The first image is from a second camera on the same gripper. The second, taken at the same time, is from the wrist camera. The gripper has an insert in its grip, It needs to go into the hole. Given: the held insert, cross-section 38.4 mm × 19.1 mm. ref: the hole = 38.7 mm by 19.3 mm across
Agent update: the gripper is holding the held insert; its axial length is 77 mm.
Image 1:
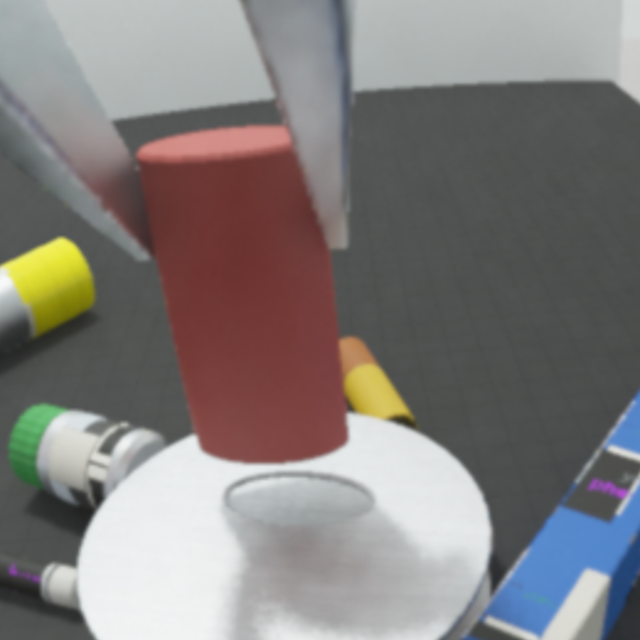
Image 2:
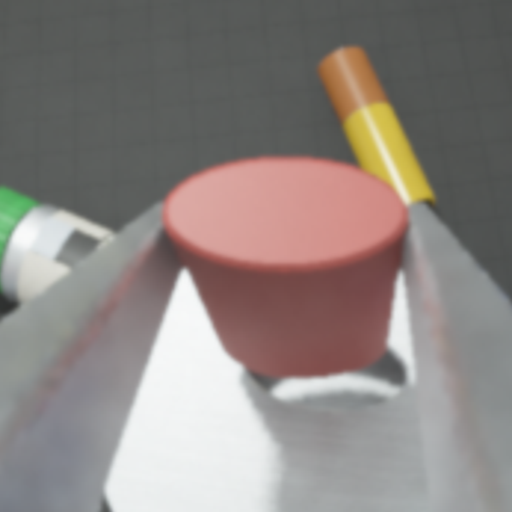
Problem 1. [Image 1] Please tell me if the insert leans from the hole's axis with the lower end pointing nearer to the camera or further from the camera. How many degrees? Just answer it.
0.0 degrees
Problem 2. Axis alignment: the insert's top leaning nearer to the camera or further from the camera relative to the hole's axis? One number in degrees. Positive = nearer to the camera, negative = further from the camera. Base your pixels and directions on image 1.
0.0
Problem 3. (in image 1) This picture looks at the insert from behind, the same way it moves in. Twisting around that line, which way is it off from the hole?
Counterclockwise.
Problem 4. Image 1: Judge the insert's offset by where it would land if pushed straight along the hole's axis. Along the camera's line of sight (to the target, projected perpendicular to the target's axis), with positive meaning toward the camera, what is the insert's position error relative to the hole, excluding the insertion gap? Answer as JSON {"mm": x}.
{"mm": -3.9}
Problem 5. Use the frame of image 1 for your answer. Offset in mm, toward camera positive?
-3.9 mm
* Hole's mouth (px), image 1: (297, 496)
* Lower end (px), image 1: (273, 443)
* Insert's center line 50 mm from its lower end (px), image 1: (242, 258)
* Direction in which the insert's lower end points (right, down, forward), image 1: [0.03, 0.81, 0.59]
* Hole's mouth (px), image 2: (324, 367)
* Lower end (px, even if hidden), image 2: (303, 339)
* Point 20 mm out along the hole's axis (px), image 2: (322, 346)
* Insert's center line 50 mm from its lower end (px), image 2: (292, 267)
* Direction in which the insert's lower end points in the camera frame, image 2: [0.00, 0.48, 0.88]
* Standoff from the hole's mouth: 14.9 mm
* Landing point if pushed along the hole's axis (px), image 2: (306, 355)
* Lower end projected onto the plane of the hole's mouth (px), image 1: (282, 489)
